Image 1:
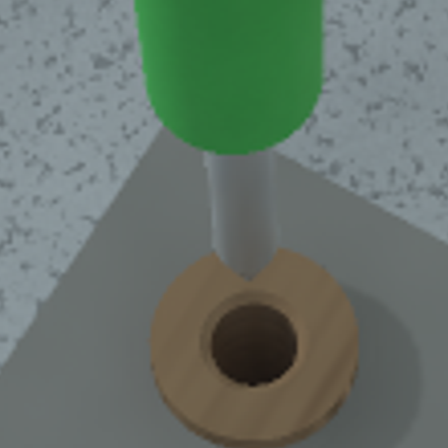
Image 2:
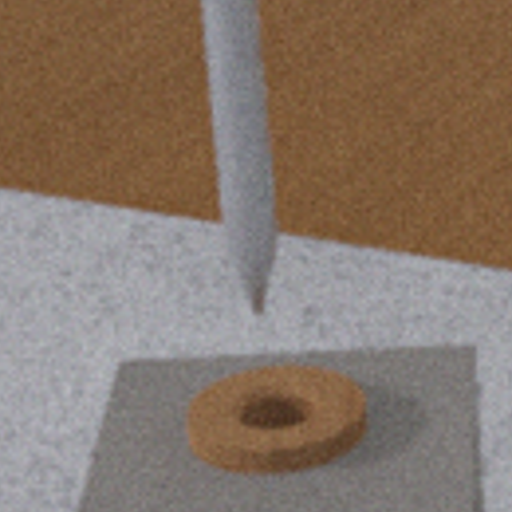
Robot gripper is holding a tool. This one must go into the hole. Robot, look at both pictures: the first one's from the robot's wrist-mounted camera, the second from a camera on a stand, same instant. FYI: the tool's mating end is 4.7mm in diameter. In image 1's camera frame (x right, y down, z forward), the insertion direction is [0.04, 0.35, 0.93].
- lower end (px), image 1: (249, 277)
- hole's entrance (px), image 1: (253, 341)
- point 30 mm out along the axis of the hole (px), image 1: (243, 190)
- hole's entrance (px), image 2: (276, 406)
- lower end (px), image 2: (258, 313)
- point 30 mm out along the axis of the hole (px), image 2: (249, 108)
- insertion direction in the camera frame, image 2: [-0.01, 0.91, 0.41]
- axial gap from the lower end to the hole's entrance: 9 mm
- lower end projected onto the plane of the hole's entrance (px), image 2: (266, 399)
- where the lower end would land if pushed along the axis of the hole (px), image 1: (252, 319)
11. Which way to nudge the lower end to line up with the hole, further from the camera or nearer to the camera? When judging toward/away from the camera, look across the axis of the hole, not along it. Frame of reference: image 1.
nearer
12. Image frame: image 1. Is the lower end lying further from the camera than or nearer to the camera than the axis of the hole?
further
